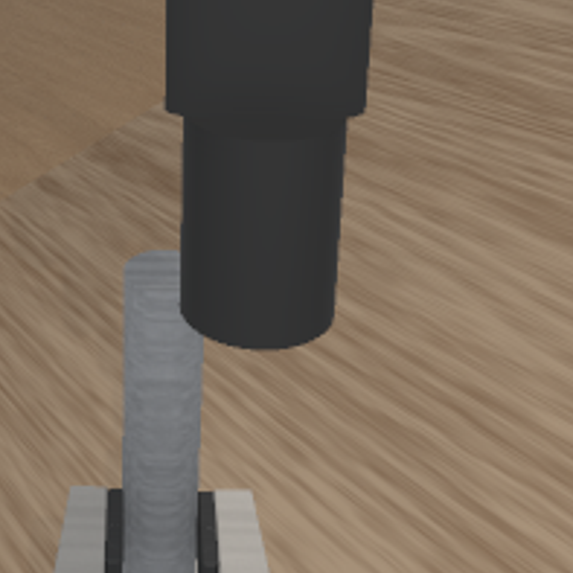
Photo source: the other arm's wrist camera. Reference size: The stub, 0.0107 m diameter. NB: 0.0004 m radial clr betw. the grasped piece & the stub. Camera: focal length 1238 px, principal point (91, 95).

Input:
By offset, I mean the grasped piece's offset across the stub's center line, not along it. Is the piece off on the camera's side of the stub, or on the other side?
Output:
the camera's side

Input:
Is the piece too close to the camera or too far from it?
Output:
Too close

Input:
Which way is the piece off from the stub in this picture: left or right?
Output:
right

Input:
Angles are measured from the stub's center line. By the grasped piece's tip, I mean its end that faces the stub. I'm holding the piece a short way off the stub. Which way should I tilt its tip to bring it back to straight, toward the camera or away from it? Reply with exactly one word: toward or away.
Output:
away

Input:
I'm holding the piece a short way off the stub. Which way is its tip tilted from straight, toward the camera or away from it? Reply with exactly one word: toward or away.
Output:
toward
